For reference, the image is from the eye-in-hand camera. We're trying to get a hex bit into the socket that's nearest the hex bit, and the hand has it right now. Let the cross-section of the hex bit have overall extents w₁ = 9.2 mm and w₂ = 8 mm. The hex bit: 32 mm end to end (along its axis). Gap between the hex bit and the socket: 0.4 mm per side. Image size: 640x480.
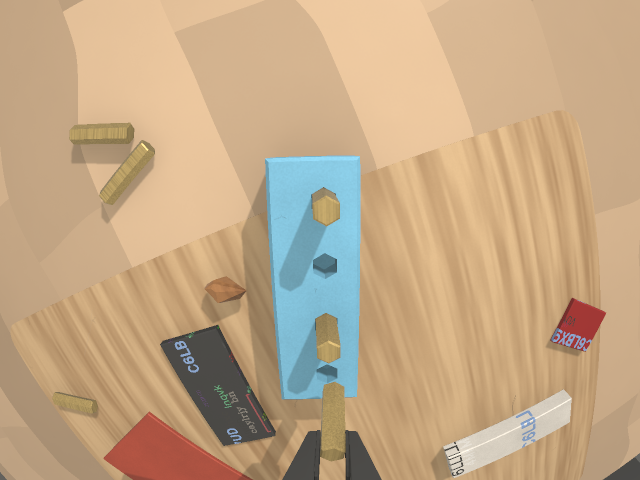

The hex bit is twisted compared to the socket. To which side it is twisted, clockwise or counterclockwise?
Clockwise

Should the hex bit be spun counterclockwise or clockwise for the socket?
Counterclockwise

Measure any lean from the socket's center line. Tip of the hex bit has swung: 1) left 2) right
2

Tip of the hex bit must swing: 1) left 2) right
1

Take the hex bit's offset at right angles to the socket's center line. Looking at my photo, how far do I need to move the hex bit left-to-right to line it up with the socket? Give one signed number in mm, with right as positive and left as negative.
-1.9 mm

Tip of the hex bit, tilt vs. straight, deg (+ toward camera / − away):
6°
